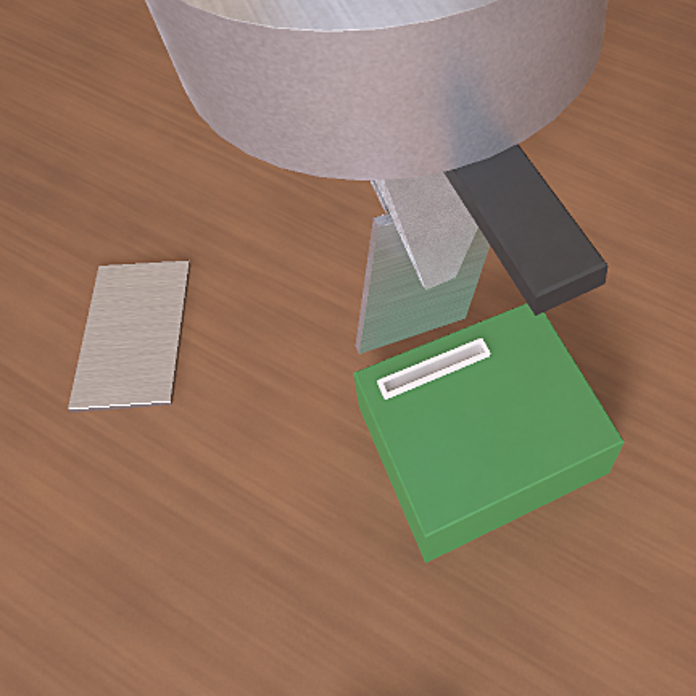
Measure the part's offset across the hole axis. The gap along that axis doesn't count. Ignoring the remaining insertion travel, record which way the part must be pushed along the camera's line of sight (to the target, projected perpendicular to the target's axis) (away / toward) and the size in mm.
Away, 5.0 mm
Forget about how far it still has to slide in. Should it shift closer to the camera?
No
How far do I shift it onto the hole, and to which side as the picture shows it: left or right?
7.4 mm to the right
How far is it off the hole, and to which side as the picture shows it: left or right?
7.4 mm to the left
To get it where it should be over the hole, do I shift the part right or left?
right
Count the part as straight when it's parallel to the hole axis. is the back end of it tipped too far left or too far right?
right
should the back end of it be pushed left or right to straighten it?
left
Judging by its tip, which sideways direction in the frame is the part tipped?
Left
